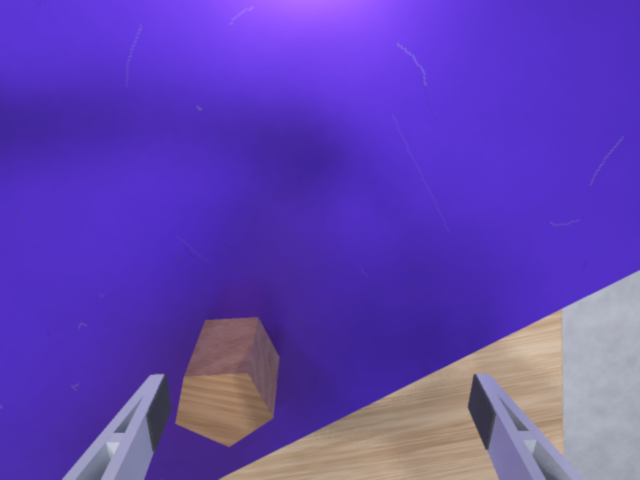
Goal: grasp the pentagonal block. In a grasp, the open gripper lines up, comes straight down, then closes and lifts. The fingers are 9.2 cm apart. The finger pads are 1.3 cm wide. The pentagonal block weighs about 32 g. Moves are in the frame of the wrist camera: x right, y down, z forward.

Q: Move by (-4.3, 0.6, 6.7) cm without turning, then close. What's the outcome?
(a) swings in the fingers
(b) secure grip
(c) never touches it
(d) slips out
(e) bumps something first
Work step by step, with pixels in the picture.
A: Open fingertips: (123, 354) and (327, 354)
Their height above the table: 2.6 cm
Way in: clear.
The fingers overlap it by 1.6 cm from their tips.
Width at the pads: 3.1 cm
Once gripped, the pads press on it about 20° from head-on.
Weight: about 32 g
Center of mass: (229, 376), 1.6 cm horizontally from the middle of where it's gripped
The pads can hold that.
Answer: b

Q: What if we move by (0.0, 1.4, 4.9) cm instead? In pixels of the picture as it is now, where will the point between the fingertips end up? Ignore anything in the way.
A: (320, 385)

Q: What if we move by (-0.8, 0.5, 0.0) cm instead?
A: (295, 407)
